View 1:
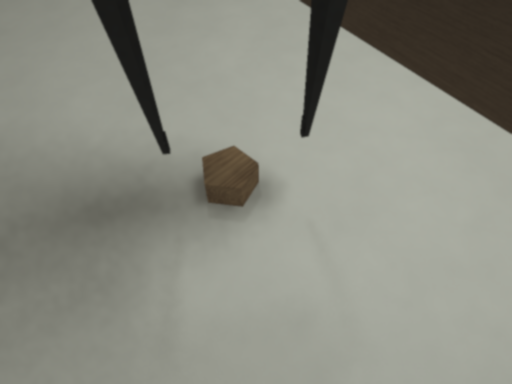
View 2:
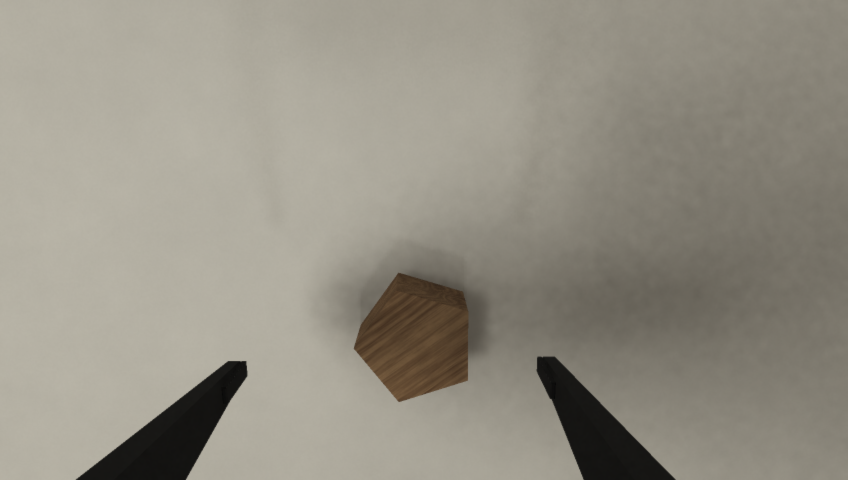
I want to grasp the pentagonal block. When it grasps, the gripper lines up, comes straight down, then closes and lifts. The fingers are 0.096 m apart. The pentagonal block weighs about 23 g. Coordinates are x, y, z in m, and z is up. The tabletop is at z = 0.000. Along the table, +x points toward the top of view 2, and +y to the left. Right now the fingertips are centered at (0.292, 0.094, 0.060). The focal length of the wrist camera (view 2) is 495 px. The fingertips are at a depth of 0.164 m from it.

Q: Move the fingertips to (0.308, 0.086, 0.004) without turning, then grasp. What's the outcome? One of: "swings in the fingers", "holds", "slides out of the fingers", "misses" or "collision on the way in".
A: slides out of the fingers

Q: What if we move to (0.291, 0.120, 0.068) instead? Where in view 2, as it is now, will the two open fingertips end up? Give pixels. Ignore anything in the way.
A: (157, 383) and (461, 378)

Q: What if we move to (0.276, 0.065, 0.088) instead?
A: (321, 467) and (658, 462)

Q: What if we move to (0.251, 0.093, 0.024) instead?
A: (286, 417) and (514, 414)

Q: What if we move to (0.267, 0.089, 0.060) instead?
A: (267, 436) and (547, 432)

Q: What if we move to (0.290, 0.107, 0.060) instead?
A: (208, 373) and (497, 369)

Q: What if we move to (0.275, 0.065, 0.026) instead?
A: (351, 368) and (587, 364)

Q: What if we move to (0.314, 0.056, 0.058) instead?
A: (363, 303) and (657, 299)
